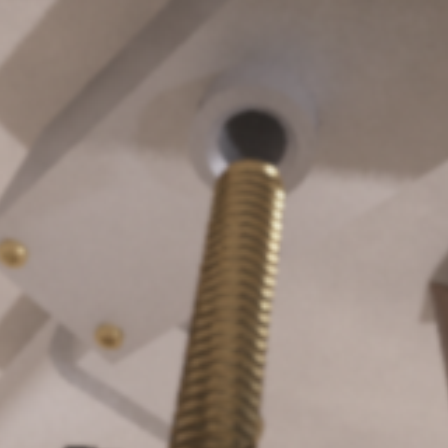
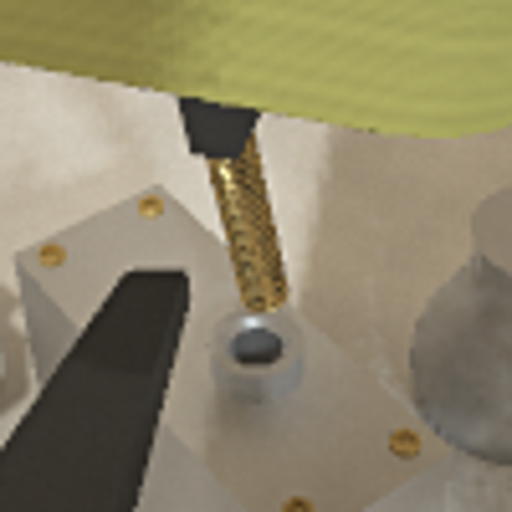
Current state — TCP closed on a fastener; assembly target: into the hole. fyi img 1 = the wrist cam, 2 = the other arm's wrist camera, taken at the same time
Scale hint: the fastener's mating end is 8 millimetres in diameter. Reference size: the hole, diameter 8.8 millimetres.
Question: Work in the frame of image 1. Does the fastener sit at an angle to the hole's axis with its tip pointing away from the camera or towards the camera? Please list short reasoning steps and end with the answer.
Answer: Tip at (249, 186)
30 mm back along its center line: (217, 410)
If it were straight, that would be at (207, 376)
The difference has a component of 34.3 px away from the camera
At about 7.76 px/mm, that's 34.3 / 7.76 = 4.4 mm
Its tail end leans asin(4.4 / 30) = 8° that way, so its tip points towards the camera
Answer: towards

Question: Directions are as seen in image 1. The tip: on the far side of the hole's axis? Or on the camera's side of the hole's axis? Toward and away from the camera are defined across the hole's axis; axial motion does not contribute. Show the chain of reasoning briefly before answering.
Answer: Image 1: tip at (249, 186), hole at (250, 148)
Image 2: tip at (265, 296), hole at (256, 341)
Let g be the gap along the axis, d the offset away from image 1's camera, and s the offset to the right in image 1
s ≈ 0.8 mm
In image 1 it looks 4.0 mm out along the axis: 0.48 g + 0.87 d - 0.01 s = 4.0
In image 2 it looks 7.0 mm out along the axis: 0.68 g + 0.19 d - 0.7 s = 7.0
Solving: g = 11.6 mm, d = -1.8 mm
Answer: camera's side
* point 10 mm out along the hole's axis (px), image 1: (240, 192)
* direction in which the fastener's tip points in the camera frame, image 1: [0.18, -0.82, 0.54]
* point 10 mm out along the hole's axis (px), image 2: (255, 298)
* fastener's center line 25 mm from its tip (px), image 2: (237, 177)
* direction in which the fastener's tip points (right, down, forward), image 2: [0.06, 0.73, 0.68]
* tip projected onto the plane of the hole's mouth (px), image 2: (266, 346)
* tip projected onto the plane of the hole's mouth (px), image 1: (260, 135)
